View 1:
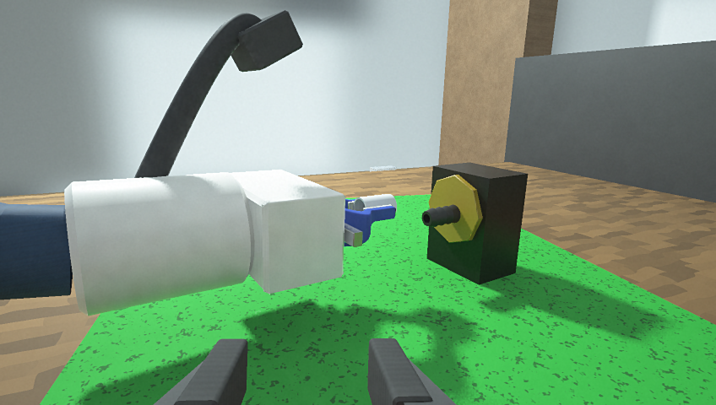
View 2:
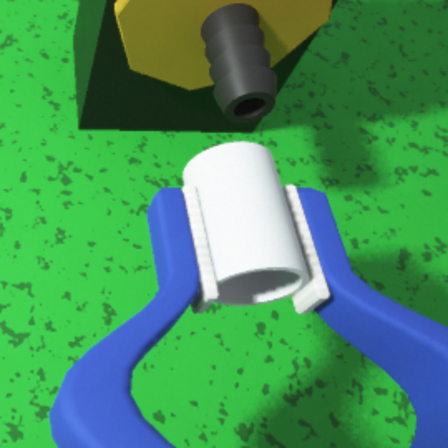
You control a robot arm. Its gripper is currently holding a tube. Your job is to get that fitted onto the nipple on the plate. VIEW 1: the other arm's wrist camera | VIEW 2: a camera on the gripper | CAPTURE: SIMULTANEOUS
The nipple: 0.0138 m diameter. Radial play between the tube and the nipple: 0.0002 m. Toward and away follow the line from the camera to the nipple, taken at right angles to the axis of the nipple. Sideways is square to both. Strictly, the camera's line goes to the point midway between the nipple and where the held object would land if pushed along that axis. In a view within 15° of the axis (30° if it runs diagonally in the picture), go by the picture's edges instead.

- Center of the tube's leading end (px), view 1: (389, 205)
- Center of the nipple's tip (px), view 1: (426, 218)
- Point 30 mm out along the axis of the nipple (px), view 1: (392, 224)
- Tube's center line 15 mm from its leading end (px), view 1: (372, 207)
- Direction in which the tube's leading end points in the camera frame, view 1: [0.83, -0.10, 0.54]
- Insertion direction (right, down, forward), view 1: [0.85, -0.12, 0.52]
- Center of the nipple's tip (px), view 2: (249, 108)
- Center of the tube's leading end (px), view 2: (226, 167)
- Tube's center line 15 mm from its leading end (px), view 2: (243, 234)
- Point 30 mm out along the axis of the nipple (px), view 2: (277, 222)
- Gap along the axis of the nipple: 23 mm
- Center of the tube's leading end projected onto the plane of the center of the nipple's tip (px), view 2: (207, 76)
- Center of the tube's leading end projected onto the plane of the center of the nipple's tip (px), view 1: (415, 201)

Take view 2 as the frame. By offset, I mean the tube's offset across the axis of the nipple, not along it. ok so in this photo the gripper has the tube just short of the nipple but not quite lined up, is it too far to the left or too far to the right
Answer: too far to the left

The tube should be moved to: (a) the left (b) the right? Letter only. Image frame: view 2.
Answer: b

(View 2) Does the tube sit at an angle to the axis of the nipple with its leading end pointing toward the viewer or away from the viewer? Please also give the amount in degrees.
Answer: 0°

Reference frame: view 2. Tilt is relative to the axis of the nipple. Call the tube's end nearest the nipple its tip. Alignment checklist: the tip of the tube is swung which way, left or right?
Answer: left

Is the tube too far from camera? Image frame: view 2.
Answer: No

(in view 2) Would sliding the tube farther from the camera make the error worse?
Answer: No

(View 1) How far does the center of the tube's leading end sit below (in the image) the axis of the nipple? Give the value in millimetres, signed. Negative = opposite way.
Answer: -14

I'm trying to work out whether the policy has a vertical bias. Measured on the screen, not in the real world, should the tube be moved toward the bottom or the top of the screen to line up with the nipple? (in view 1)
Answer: Bottom
